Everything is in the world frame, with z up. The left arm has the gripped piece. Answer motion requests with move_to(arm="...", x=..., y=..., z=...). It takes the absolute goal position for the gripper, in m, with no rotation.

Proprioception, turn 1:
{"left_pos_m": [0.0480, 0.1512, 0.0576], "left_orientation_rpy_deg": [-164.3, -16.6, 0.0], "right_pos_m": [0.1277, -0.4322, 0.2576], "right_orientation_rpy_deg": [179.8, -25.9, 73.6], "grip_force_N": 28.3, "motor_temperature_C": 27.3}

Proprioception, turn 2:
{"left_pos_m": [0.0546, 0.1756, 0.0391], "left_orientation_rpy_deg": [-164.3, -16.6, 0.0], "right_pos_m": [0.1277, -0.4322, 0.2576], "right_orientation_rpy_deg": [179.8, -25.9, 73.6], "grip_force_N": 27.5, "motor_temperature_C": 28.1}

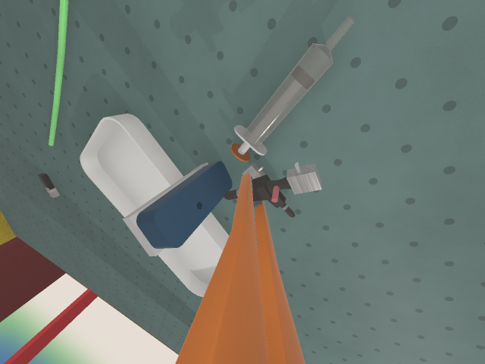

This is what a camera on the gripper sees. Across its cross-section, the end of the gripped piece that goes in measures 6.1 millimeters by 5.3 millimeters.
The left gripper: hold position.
move_to(arm="left", x=0.0546, y=0.1756, z=0.0391)

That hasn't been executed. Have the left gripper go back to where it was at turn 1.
move_to(arm="left", x=0.0480, y=0.1512, z=0.0576)
